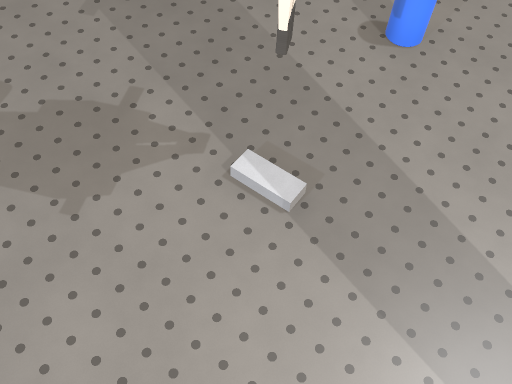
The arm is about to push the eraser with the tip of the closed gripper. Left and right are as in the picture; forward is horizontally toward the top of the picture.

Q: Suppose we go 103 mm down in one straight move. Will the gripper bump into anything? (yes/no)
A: yes
